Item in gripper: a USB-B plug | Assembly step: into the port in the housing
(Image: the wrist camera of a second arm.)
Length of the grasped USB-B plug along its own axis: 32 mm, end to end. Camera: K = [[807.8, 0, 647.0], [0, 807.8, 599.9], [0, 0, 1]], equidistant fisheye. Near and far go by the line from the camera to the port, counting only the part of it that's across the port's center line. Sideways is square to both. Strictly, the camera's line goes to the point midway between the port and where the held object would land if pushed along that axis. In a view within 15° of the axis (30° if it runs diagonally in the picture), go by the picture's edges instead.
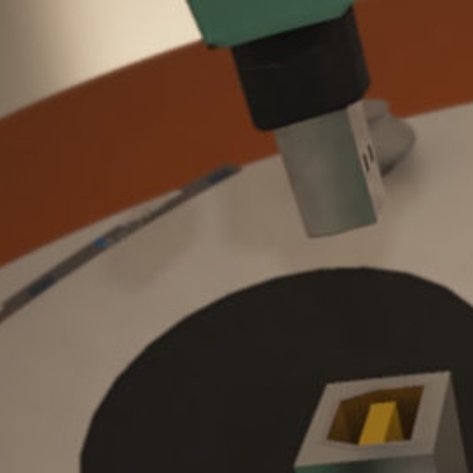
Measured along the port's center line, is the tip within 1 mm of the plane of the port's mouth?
No
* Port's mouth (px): (375, 415)

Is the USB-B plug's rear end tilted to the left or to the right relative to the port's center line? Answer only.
Left
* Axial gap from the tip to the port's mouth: 11 mm

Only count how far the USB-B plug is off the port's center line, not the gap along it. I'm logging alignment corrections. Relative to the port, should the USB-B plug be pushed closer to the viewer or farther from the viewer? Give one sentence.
It should be pushed closer to the viewer.

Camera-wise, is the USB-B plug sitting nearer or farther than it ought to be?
farther
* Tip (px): (347, 219)
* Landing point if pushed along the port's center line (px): (367, 317)
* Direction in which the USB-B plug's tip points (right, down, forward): [0.10, 0.66, 0.74]

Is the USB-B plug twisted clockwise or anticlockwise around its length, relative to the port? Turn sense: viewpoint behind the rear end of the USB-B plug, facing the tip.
Anticlockwise

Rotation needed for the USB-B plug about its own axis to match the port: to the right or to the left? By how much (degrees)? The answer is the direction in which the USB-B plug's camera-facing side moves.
5.7 deg left
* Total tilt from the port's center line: 5.7 deg
